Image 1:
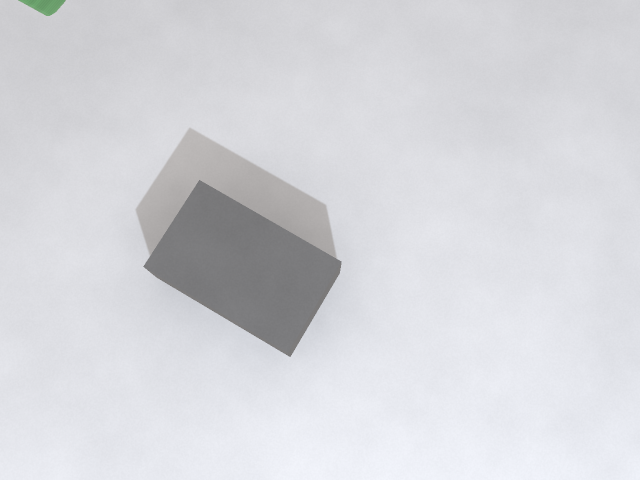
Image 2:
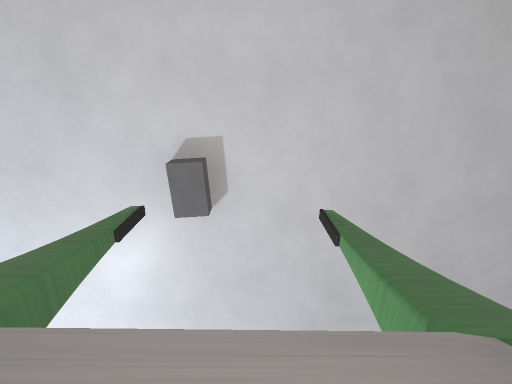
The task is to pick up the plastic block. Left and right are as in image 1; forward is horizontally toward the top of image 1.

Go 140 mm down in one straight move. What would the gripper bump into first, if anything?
Nothing
